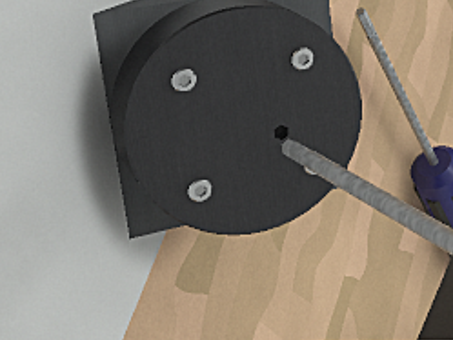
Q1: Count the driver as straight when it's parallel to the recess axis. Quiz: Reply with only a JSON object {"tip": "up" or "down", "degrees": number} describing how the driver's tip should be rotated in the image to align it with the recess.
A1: {"tip": "up", "degrees": 2}
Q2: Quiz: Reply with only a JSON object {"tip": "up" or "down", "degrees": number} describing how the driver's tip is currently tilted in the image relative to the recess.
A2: {"tip": "down", "degrees": 2}
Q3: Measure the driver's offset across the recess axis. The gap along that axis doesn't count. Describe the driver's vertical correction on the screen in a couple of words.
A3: Move it down
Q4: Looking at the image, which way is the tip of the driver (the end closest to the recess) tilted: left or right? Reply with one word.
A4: left
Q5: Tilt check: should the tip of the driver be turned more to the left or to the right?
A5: right
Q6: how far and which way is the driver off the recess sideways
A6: 9.4 mm left
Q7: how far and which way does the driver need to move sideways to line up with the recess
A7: 9.4 mm right
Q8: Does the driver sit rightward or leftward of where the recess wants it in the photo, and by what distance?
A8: Leftward, 9.4 mm
